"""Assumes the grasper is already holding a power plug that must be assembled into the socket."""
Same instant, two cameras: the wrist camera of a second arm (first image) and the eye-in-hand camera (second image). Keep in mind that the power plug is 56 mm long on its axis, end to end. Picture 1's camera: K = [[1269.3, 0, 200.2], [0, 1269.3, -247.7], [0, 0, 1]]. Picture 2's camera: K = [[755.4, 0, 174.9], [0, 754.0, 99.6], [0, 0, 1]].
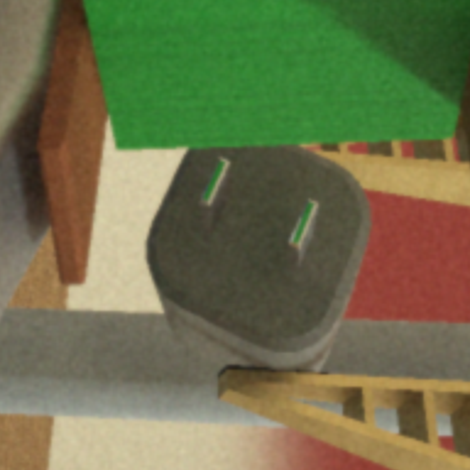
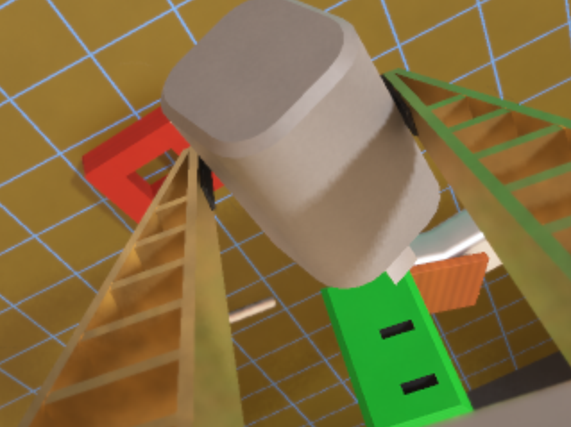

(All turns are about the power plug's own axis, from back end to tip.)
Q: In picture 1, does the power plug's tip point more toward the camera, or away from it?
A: toward
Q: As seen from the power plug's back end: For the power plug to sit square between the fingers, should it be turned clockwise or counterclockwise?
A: clockwise
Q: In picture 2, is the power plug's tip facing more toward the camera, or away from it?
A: away
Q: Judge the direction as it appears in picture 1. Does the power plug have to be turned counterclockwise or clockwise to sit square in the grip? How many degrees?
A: counterclockwise, 27°
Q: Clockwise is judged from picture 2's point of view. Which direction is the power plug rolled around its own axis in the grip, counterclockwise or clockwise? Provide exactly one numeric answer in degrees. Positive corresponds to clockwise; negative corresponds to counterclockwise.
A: -27
